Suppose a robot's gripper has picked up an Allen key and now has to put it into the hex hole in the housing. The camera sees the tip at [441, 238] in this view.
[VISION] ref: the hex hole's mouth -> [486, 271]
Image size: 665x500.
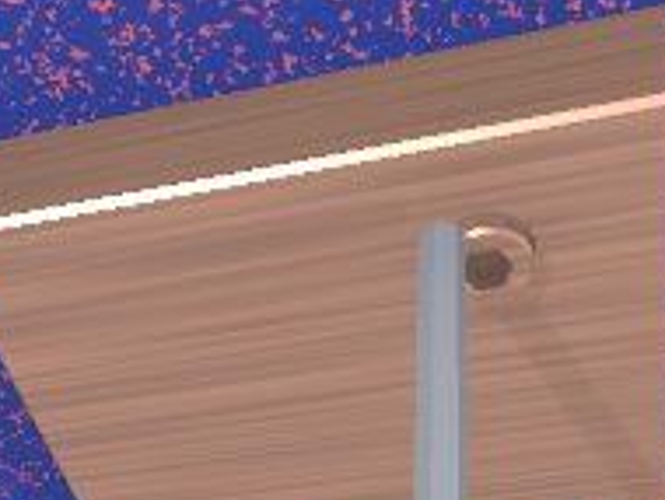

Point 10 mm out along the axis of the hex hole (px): [487, 343]
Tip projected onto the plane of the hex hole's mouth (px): [442, 222]
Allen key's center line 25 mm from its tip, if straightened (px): [440, 435]

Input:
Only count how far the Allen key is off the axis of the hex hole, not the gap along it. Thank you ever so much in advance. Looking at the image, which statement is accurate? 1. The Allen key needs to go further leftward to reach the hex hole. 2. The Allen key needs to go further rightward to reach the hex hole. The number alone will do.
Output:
2

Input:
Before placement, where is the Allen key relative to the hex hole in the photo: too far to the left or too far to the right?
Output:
It's too far to the left.

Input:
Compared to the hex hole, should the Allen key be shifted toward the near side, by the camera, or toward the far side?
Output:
Toward the far side, 6.1 mm.

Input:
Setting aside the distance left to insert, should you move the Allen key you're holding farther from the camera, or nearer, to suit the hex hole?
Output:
Farther

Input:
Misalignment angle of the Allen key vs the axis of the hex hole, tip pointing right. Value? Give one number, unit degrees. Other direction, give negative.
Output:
0

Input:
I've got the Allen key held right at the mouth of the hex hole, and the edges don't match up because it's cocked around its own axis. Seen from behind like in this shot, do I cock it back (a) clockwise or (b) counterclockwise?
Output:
b

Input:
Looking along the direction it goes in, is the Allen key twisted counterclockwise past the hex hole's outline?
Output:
No.
